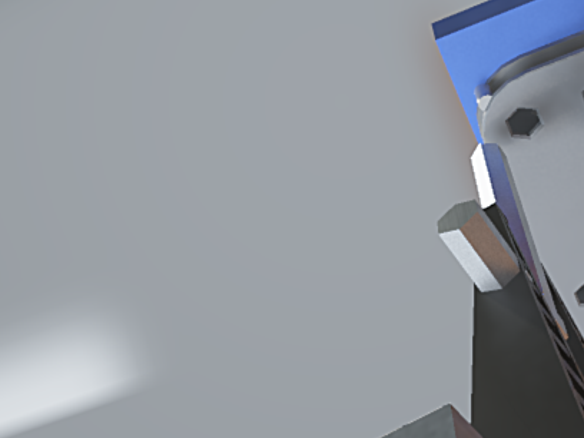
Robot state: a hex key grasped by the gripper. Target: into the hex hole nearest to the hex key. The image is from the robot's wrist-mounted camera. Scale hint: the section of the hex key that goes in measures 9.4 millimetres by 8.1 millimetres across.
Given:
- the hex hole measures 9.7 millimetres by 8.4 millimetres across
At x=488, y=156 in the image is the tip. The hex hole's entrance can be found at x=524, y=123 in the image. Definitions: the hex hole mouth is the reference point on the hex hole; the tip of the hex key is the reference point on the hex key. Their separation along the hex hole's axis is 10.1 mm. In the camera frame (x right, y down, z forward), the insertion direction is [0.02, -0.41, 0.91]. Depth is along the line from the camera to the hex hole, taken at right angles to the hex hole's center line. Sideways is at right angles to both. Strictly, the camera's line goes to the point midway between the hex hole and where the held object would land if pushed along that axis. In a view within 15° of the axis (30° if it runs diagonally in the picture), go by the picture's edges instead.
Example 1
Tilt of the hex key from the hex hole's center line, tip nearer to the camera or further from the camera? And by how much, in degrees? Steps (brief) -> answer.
Tip at x=488, y=156
30 mm back along its center line: x=502, y=207
If it were straight, that would be at x=506, y=215
The difference has a component of 8.7 px nearer to the camera
At about 3.53 px/mm, that's 8.7 / 3.53 = 2.5 mm
Its rear end leans asin(2.5 / 30) = 5° that way, so its tip points further from the camera
=> further, 5°

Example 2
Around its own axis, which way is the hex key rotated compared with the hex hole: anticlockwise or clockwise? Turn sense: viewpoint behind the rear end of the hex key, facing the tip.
anticlockwise
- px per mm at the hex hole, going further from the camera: 3.1
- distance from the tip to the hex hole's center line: 12.5 mm
